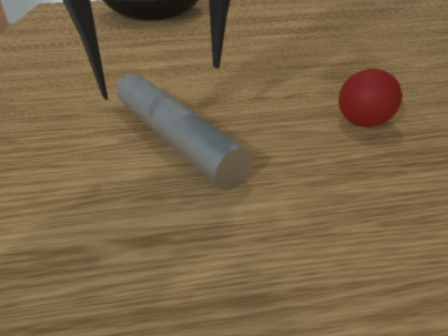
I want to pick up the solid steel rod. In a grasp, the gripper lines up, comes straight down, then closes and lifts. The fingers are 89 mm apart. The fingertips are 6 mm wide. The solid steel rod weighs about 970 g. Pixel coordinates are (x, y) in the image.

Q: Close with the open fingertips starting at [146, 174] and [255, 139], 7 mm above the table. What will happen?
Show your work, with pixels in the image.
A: Way in: clear.
The fingers overlap it by 25 mm from their tips.
Width at the pads: 32 mm
Once gripped, the pads press on it about 5° from head-on.
Weight: about 970 g
Center of mass: [173, 121], 44 mm horizontally from the middle of where it's gripped
That's more twist than the pads can resist.
Answer: It swings in the fingers, since they grip too far from its center of mass.
